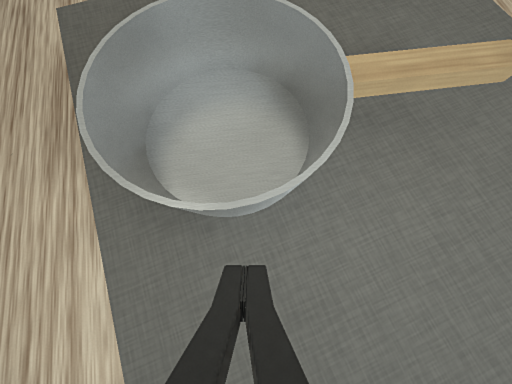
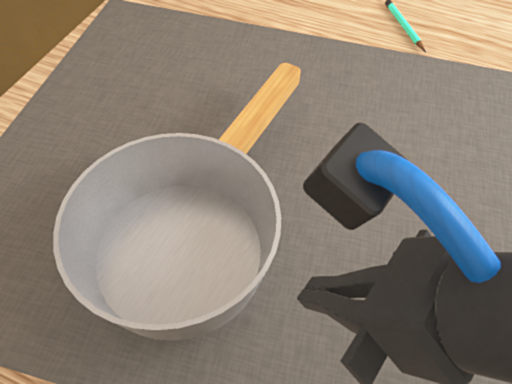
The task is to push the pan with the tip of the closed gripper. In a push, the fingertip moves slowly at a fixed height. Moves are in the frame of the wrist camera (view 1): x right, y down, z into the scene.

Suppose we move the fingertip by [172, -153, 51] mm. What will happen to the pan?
It slides, and turns counterclockwise by about 10° (seen from above).
